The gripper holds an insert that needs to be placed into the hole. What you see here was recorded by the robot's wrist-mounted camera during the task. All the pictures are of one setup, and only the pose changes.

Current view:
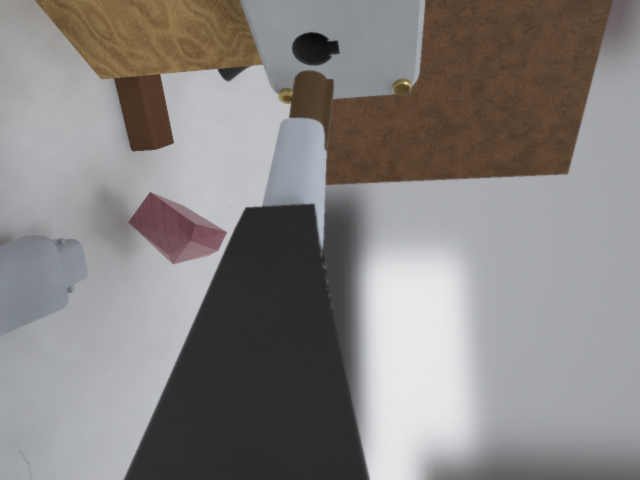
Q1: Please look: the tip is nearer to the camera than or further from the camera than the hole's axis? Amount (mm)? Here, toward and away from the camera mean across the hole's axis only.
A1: 0.3 mm further
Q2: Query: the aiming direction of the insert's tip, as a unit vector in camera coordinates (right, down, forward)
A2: [0.10, -0.95, 0.29]

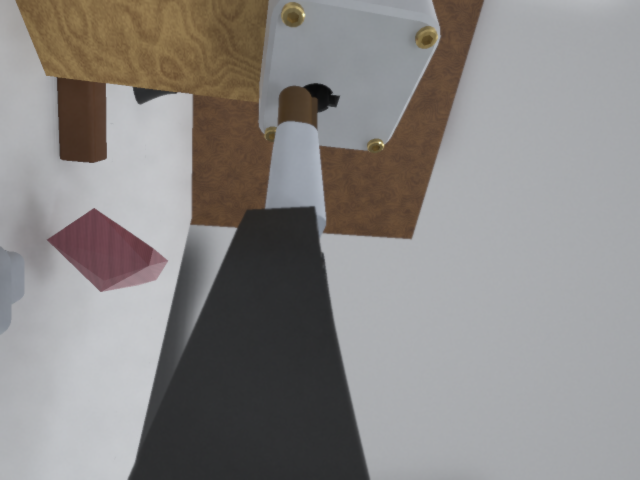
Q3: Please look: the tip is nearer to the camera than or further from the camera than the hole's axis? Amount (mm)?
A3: 6.8 mm nearer
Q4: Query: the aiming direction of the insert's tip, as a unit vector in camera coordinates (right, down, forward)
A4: [-0.01, -0.89, 0.46]

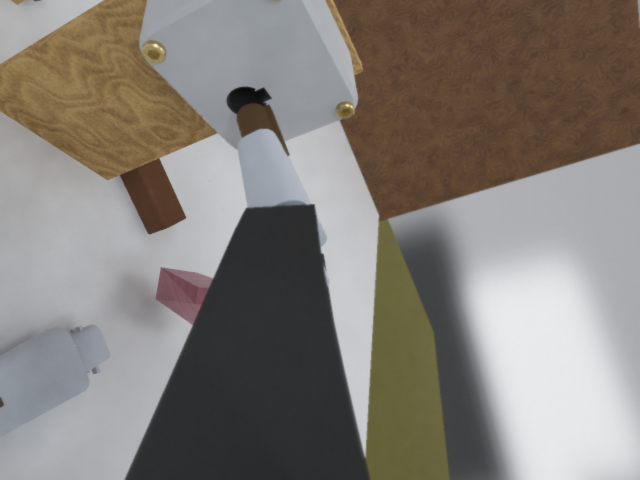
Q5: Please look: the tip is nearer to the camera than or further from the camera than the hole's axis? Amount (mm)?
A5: 0.6 mm further
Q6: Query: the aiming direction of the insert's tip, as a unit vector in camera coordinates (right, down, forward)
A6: [-0.30, -0.78, 0.56]

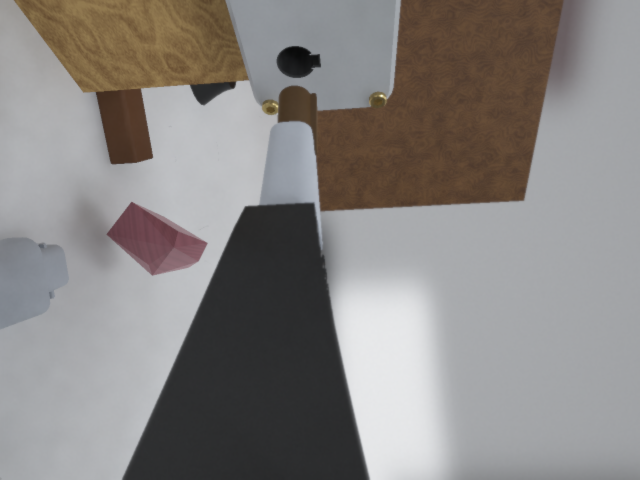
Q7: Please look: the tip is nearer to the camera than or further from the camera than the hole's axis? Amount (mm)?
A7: 0.0 mm
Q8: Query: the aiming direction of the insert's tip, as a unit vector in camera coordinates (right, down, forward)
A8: [-0.01, -0.89, 0.46]

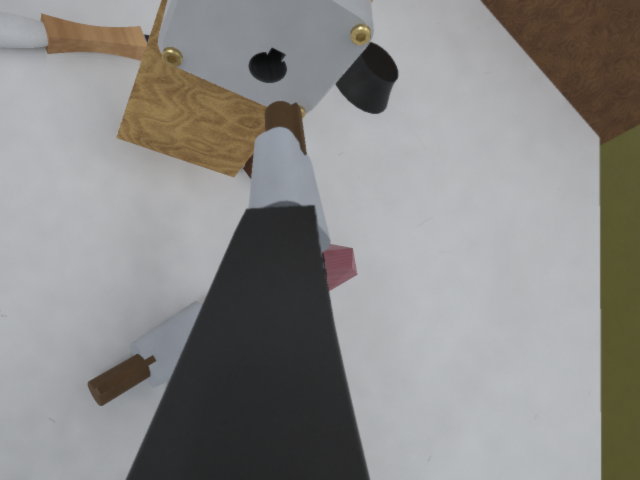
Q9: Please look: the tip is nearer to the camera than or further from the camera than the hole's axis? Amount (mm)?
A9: 2.6 mm further
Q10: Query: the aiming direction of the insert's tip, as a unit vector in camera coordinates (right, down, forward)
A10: [-0.11, -0.80, 0.59]

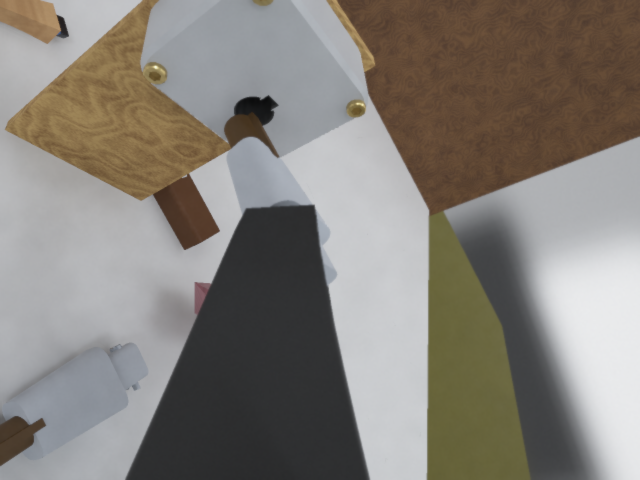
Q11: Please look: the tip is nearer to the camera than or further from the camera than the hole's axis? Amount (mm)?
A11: 4.6 mm further
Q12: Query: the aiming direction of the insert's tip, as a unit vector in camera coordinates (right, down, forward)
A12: [-0.39, -0.71, 0.59]

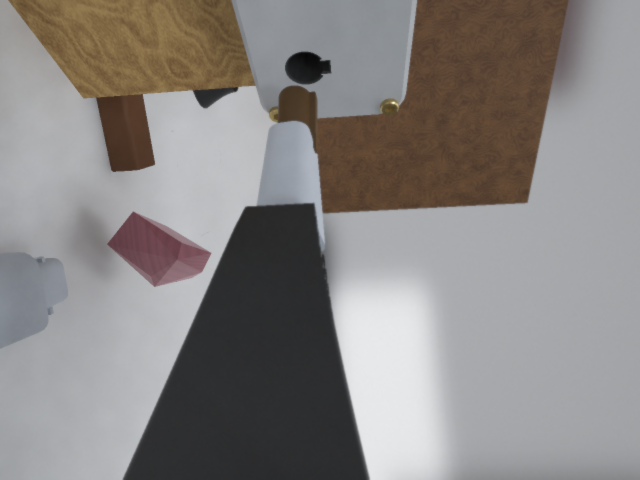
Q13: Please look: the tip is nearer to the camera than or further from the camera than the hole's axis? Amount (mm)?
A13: 3.3 mm further
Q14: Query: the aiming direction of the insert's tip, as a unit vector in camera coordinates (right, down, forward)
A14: [-0.01, -0.89, 0.46]

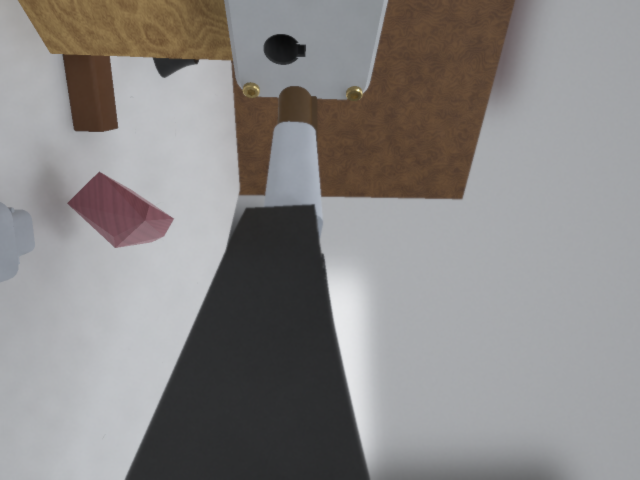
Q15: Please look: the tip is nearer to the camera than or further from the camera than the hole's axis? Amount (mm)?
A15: 2.9 mm nearer
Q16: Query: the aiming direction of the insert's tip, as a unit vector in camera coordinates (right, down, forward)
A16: [-0.01, -0.89, 0.46]
